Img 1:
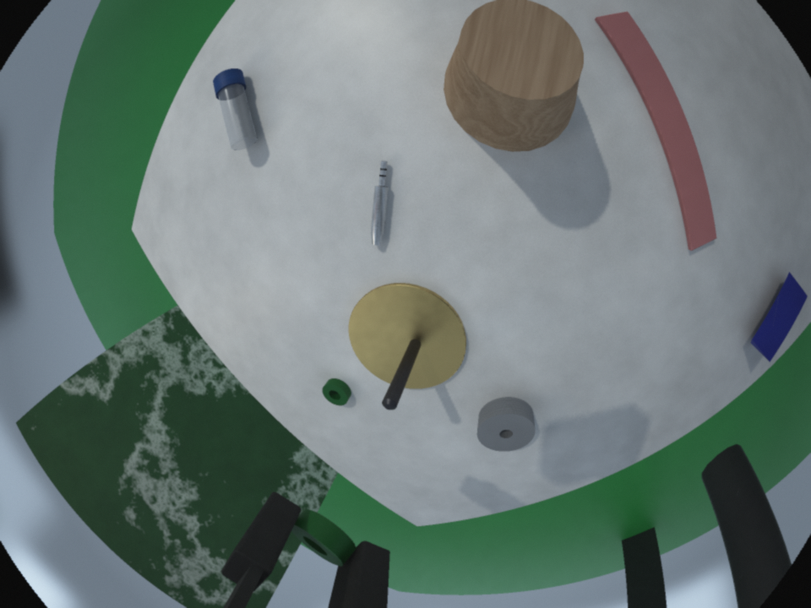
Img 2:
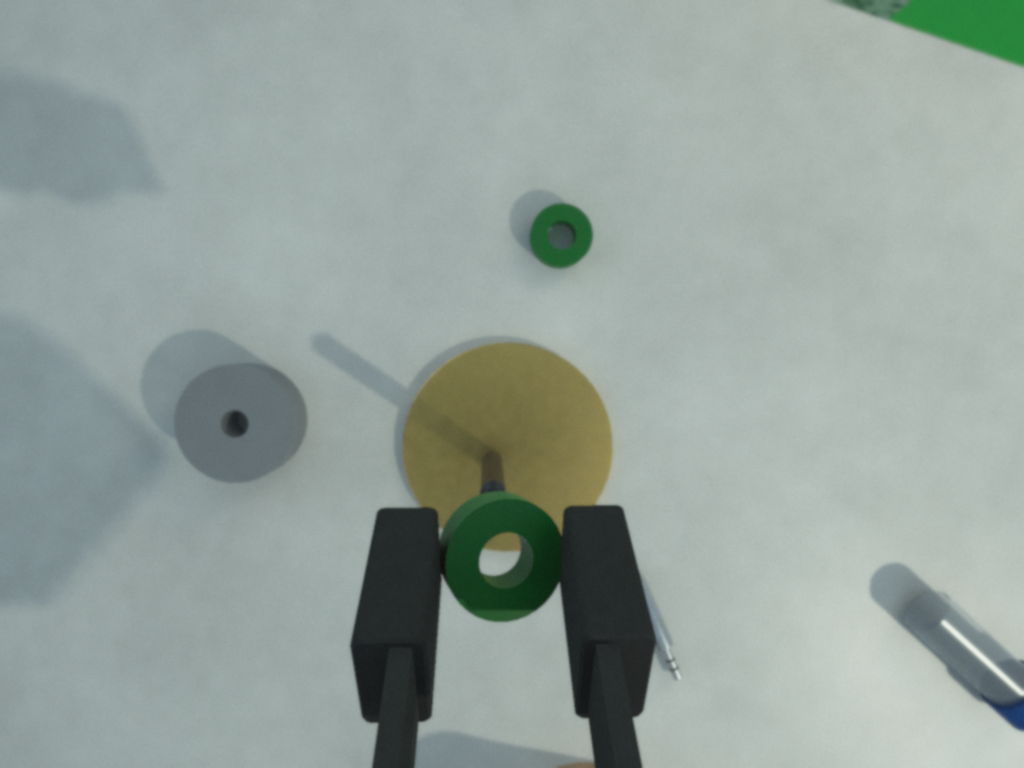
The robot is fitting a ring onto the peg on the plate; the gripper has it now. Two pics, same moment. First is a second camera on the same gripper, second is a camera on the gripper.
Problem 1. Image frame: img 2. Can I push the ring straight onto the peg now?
Not yet. Tilt the ring's rear end 14° to the left, pivoting on its leading end. Move the ring 3 mm toward the bottom of the picture. Then guide it straight on.
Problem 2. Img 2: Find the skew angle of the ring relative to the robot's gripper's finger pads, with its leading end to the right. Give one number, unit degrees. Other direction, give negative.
-14
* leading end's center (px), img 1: (329, 530)
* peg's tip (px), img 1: (388, 406)
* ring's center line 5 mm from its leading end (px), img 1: (320, 540)
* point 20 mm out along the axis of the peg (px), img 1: (374, 438)
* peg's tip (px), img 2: (493, 494)
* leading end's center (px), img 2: (495, 549)
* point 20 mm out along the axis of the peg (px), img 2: (493, 511)
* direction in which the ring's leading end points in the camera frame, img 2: [-0.27, -0.02, 0.96]
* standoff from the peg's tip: 63 mm
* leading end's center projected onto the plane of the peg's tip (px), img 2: (493, 483)
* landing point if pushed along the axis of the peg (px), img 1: (384, 410)
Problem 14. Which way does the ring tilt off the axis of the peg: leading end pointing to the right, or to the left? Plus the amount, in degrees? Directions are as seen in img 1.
right, 14°
